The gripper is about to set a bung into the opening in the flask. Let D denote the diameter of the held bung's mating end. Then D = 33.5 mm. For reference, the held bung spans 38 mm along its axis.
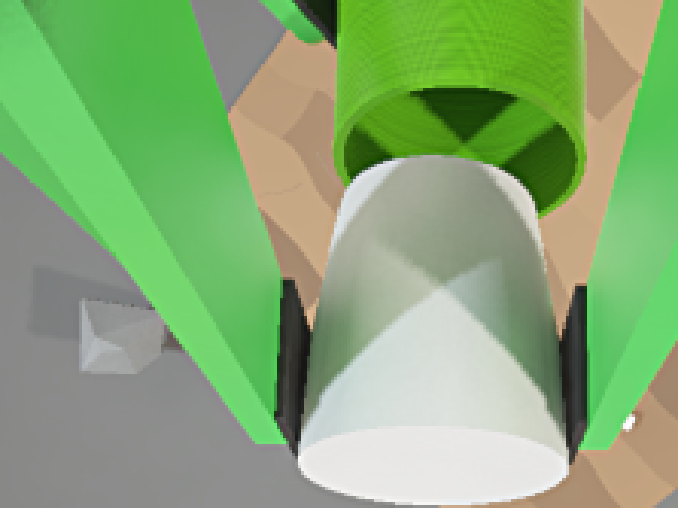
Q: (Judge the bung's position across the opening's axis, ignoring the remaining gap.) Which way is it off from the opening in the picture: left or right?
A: Left
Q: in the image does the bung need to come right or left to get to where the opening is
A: right
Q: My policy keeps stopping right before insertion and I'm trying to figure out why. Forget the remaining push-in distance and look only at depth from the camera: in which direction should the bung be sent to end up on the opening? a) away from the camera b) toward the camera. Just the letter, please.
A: a
